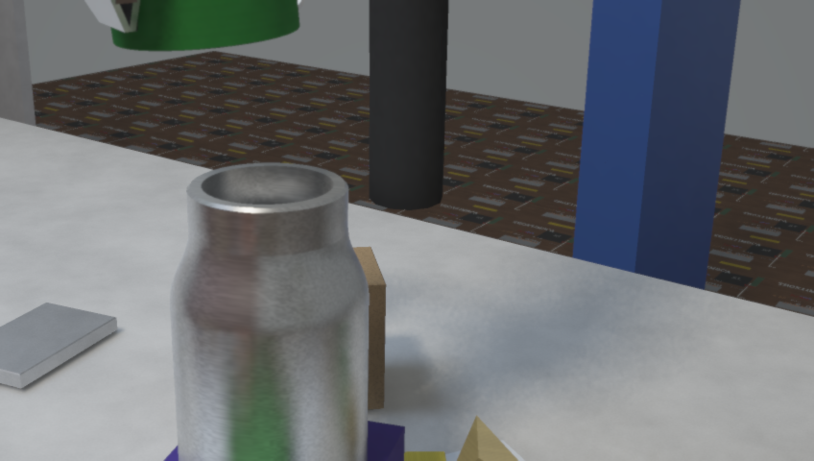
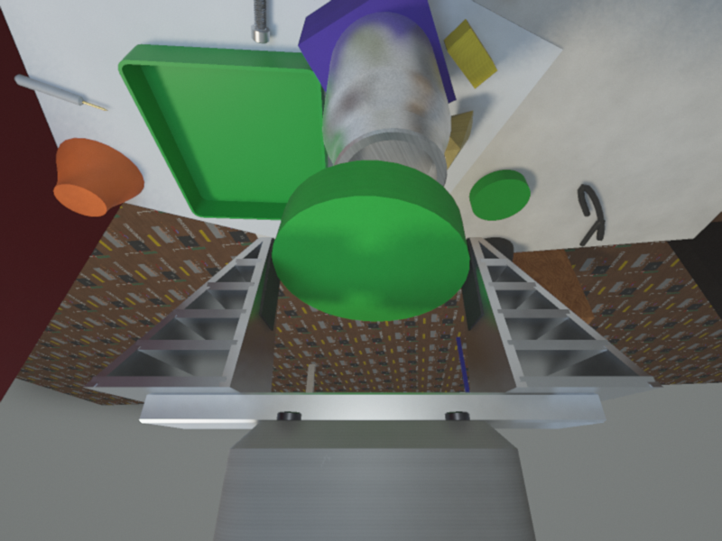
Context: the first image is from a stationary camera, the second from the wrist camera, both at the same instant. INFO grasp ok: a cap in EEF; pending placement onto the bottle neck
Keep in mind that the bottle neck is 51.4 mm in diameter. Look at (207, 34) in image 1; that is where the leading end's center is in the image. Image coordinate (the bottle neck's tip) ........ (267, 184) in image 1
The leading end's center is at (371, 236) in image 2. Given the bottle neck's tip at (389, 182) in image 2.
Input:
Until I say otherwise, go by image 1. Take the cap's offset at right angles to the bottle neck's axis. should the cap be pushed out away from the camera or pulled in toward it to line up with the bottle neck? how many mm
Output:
pulled in toward the camera, 8 mm

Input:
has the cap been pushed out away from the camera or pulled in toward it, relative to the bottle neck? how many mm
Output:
pushed out away from the camera, 8 mm

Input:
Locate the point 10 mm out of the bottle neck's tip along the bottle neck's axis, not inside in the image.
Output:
(267, 153)

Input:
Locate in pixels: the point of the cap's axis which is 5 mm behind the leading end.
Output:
(205, 17)

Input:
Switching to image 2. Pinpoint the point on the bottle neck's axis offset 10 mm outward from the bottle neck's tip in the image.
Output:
(390, 197)

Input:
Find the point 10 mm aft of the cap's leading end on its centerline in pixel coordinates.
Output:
(370, 260)

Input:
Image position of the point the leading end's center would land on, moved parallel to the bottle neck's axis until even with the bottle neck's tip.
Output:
(370, 149)

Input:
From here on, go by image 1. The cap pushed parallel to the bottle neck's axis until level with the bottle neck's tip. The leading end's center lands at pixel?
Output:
(213, 178)

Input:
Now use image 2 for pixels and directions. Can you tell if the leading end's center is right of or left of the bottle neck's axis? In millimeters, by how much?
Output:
Left, 7 mm

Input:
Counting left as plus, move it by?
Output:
-7 mm
